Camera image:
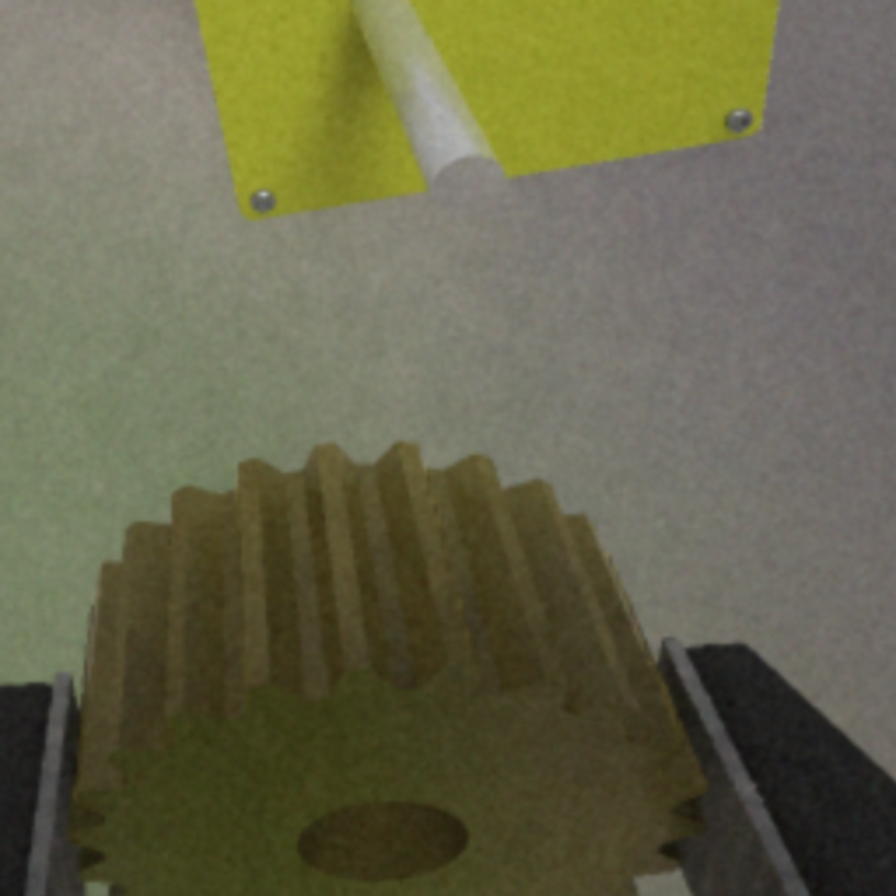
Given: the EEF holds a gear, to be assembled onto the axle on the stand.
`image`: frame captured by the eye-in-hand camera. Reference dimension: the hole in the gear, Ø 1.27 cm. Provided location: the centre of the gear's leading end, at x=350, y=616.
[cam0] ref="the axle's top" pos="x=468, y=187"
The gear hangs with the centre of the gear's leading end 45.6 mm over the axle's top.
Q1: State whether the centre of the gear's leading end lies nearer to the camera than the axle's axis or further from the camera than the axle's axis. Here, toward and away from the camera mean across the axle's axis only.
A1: Further
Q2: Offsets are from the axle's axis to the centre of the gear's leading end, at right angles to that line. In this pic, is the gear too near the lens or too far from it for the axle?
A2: Too far
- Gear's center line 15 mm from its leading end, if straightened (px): x=384, y=822
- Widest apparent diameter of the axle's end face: 78 px
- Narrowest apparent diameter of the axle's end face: 59 px
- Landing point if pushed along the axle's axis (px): x=291, y=270
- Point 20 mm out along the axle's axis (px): x=522, y=297
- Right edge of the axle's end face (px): x=506, y=176
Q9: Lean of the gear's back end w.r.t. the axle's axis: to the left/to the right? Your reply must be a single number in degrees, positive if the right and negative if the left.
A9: -1
